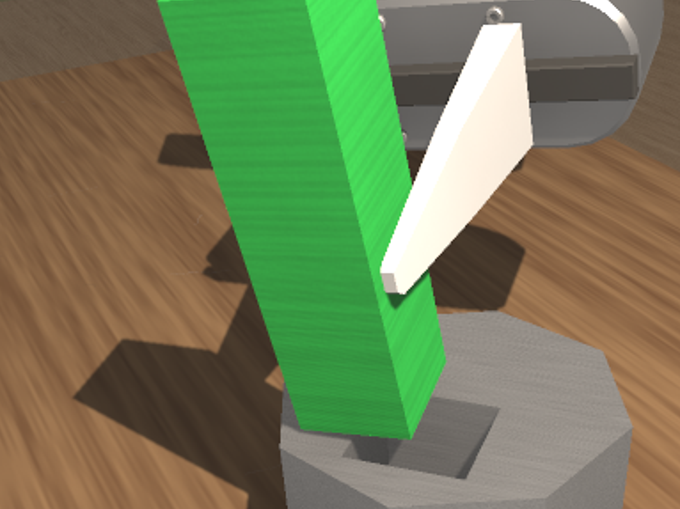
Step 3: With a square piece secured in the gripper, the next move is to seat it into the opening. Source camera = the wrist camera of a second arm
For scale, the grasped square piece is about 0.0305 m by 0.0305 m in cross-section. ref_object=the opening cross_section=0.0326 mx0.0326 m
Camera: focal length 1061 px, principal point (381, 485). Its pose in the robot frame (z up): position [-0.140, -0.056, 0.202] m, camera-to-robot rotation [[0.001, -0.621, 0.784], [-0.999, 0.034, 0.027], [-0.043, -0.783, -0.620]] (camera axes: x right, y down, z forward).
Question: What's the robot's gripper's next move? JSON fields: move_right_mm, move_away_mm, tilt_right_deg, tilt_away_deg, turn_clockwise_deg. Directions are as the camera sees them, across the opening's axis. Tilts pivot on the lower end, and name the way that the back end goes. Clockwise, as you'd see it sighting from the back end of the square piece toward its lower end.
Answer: {"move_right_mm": 12.2, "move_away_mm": -9.8, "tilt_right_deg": 9, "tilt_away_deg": 6, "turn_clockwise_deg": 0}
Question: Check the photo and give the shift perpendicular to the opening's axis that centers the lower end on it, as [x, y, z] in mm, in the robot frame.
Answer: [-9.7, -12.3, 0.0]
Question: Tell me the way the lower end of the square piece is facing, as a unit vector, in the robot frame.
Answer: [0.11, -0.15, -0.98]
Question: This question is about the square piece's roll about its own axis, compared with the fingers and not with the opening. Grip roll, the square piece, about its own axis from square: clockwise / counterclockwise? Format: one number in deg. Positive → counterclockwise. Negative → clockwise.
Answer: 0
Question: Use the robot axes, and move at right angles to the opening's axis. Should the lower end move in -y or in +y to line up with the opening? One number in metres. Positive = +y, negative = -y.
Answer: -0.0123
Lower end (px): (374, 395)
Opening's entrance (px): (422, 431)
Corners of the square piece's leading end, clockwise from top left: (342, 355), (446, 361), (411, 439), (300, 429)
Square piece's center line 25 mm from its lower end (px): (354, 318)
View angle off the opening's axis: 55°
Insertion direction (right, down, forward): [0.04, 0.78, 0.62]
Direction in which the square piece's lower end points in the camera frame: [0.19, 0.70, 0.69]
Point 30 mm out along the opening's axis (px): (420, 330)
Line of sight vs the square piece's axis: 51°
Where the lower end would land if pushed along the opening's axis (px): (375, 412)
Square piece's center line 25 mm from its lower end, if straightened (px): (369, 310)
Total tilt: 11°
